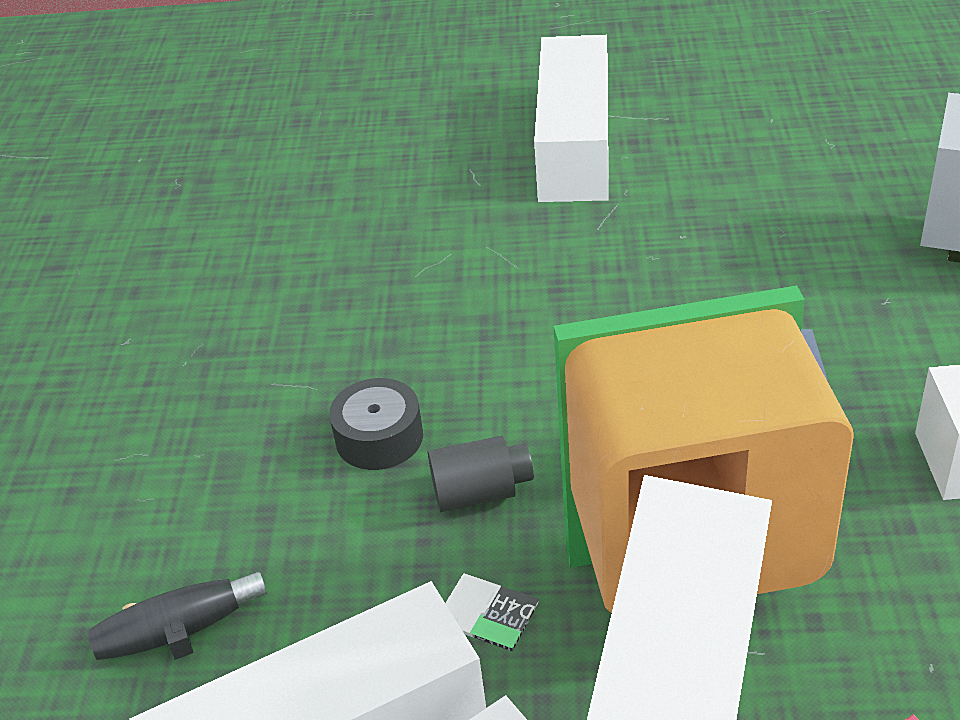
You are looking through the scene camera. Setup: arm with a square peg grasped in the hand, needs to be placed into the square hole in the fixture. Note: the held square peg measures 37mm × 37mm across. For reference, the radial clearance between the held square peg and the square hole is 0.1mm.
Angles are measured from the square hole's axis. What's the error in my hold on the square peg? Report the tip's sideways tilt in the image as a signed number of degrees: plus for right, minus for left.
27°

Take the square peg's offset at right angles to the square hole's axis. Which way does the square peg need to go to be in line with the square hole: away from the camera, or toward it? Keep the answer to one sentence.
It needs to go away from the camera.

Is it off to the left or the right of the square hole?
right

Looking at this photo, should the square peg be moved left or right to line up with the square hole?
It should be moved left.

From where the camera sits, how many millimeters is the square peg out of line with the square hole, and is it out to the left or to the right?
2.5 mm, to the right

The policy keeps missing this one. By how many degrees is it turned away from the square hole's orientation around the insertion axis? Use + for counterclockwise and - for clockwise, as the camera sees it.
-2°

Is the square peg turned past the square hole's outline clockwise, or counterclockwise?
clockwise

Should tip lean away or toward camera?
away
